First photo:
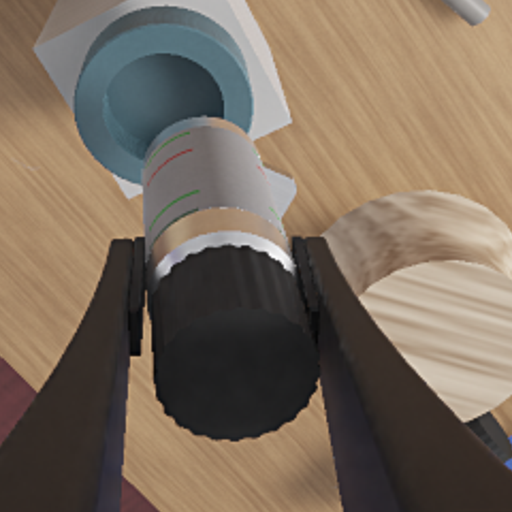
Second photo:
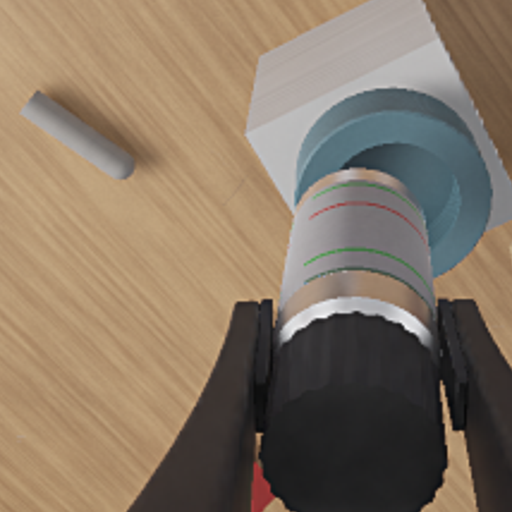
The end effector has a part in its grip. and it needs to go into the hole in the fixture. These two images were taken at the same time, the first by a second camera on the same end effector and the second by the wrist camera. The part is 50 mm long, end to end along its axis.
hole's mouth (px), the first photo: (163, 110)
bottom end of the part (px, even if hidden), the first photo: (200, 164)
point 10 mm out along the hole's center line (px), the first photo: (162, 133)
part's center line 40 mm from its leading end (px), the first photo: (227, 319)
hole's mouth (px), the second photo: (393, 203)
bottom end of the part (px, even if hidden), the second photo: (359, 222)
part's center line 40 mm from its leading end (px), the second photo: (354, 395)
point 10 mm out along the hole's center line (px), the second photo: (399, 232)
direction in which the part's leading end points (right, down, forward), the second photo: [0.05, -0.34, 0.94]
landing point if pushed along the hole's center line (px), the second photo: (355, 182)
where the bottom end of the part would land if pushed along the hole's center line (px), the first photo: (198, 129)
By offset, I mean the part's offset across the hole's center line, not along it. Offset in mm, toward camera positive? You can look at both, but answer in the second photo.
5 mm
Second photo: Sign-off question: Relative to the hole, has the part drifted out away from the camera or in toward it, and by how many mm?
In toward the camera, 5 mm
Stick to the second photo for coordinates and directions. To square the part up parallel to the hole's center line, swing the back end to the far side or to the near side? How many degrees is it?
far side, 0.7 degrees
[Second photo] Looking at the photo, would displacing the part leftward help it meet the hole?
No
